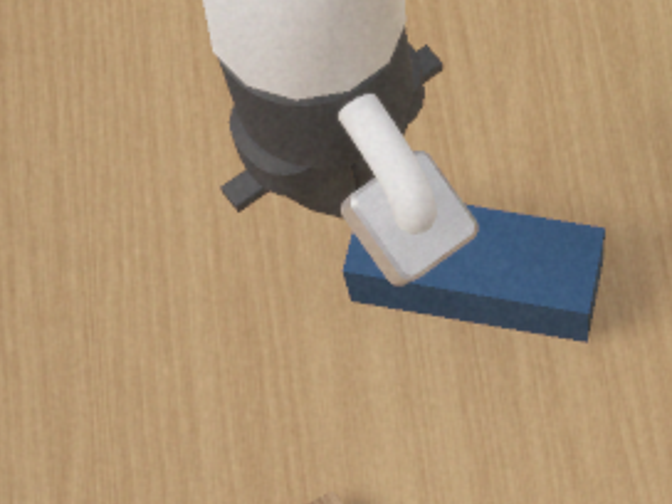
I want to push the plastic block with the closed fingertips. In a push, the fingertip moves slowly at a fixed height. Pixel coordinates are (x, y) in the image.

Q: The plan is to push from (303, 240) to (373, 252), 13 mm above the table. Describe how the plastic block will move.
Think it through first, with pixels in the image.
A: In the image, it goes mostly right.
The center of mass is at (476, 265).
The push's line passes through the center of mass.
Pushing right, through the center of mass, slides it with almost no turn.
Answer: It slides along with almost no turn.
